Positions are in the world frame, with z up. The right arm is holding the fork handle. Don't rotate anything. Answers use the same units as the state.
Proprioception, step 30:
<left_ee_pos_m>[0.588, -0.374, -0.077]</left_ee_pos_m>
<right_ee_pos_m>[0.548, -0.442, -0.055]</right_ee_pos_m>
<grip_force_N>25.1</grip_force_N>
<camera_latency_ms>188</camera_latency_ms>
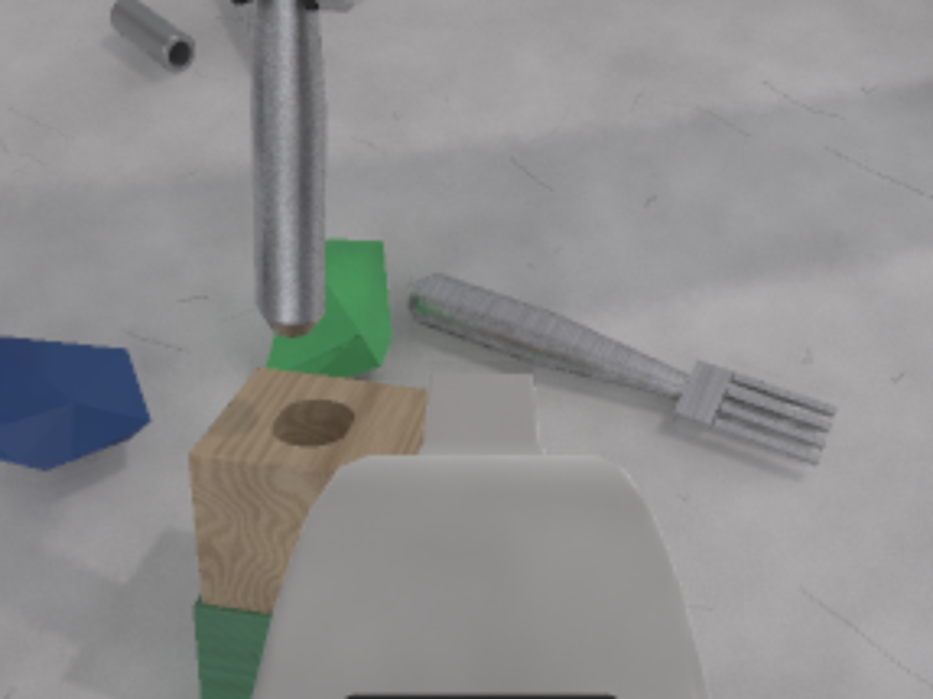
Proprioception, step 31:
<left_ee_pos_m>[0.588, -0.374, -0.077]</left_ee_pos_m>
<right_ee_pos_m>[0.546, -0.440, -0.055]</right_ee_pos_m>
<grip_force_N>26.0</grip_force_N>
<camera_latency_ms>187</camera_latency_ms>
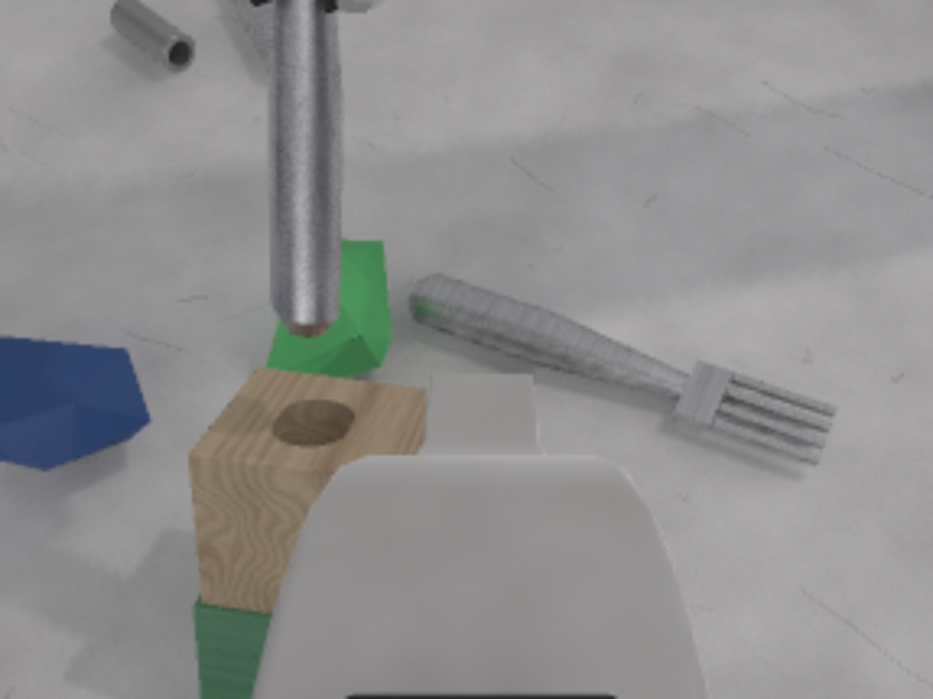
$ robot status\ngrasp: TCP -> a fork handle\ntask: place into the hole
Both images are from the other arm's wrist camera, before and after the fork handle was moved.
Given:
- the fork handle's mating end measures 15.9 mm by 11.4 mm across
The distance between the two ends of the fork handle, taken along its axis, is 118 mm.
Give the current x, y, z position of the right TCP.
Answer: [0.546, -0.440, -0.055]
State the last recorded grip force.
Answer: 26.0 N
